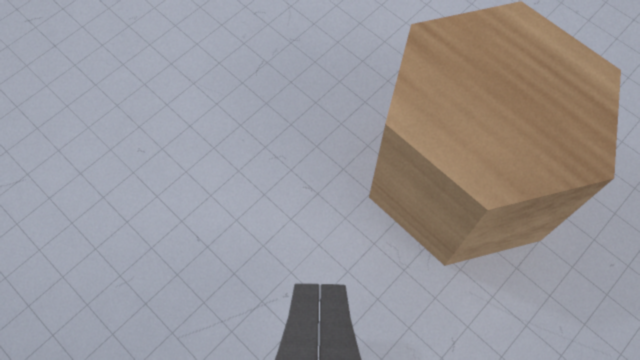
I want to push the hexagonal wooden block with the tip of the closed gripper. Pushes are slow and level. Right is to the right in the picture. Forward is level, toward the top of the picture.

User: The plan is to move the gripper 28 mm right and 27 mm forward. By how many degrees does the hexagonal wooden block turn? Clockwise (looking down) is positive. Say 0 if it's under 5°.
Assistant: 0
